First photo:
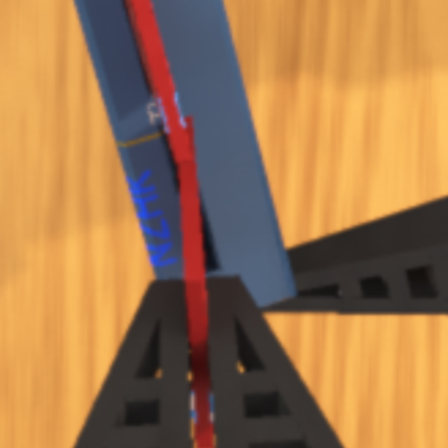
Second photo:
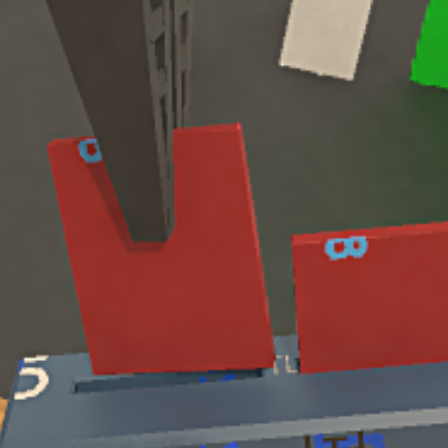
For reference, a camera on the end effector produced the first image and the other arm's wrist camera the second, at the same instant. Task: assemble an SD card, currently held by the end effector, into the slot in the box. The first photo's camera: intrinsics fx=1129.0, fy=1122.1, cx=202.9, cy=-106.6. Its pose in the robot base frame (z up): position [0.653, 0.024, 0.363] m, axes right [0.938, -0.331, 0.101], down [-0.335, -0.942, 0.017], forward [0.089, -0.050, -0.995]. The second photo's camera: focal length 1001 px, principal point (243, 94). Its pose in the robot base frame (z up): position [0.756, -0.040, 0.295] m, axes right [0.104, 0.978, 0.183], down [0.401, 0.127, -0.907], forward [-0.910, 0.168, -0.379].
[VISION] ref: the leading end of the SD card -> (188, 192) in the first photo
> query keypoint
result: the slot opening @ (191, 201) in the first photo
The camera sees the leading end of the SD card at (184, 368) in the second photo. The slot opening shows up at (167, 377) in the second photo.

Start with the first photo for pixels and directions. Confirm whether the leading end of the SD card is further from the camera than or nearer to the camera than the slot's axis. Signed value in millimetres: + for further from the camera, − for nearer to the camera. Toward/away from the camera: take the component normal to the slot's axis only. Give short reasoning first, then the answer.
The first photo: leading end at (188, 192), slot at (191, 201)
The second photo: leading end at (184, 368), slot at (167, 377)
Let g be the gap along the axis, d the offset away from the first photo's camera, and s the offset to the right in the first photo
s ≈ 0.1 mm
In the first photo it looks -1.2 mm out along the axis: 0.53 g + 0.85 d = -1.2
In the second photo it looks 0.8 mm out along the axis: 0.77 g + 0.05 d - 0.63 s = 0.8
Solving: g = 1.3 mm, d = -2.2 mm
Final answer: -2.2
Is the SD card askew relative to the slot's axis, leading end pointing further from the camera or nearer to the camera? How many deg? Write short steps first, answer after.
Leading end at (188, 192)
30 mm back along its center line: (199, 355)
If it were straight, that would be at (235, 331)
The difference has a component of 12.0 px further from the camera
At about 7.58 px/mm, that's 12.0 / 7.58 = 1.6 mm
Its back end leans asin(1.6 / 30) = 3° that way, so its leading end points nearer to the camera
Final answer: nearer, 3°
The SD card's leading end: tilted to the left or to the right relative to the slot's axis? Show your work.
Leading end at (188, 192)
30 mm back along its center line: (199, 355)
If it were straight, that would be at (235, 331)
The difference has a component of 42.2 px to the left
At about 9.17 px/mm, that's 42.2 / 9.17 = 4.6 mm
Its back end leans asin(4.6 / 30) = 9° that way, so its leading end points to the right
Final answer: right
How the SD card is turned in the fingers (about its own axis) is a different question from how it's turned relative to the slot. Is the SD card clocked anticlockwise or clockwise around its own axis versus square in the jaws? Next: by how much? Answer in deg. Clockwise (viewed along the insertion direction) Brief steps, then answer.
Across its leading end, its midline runs from (180, 192) to (196, 191)
Square in the fingers, that would run from (180, 192) to (196, 191)
So it's rolled about 0°
Final answer: 0°
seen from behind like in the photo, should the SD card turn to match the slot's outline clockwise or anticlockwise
anticlockwise
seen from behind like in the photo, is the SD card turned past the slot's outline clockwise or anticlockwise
clockwise
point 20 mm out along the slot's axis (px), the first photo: (219, 287)
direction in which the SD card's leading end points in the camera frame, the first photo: [-0.05, -0.35, 0.93]
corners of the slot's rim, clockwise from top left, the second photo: (75, 379), (260, 363), (261, 375), (73, 391)
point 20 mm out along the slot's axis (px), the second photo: (150, 246)
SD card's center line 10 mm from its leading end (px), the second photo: (171, 298)
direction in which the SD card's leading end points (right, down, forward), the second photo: [0.14, 0.95, 0.27]
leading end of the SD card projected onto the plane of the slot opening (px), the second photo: (185, 375)
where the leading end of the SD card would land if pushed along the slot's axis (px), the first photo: (187, 187)
